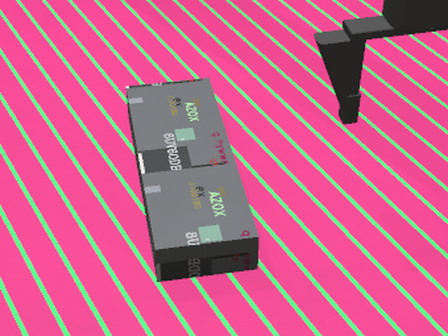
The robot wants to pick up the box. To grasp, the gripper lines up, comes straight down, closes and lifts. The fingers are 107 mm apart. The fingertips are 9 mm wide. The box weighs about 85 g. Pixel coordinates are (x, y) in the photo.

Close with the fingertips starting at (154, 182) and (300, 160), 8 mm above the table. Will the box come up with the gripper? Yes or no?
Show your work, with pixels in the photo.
Way in: a finger hits the box at (150, 154).
Answer: No
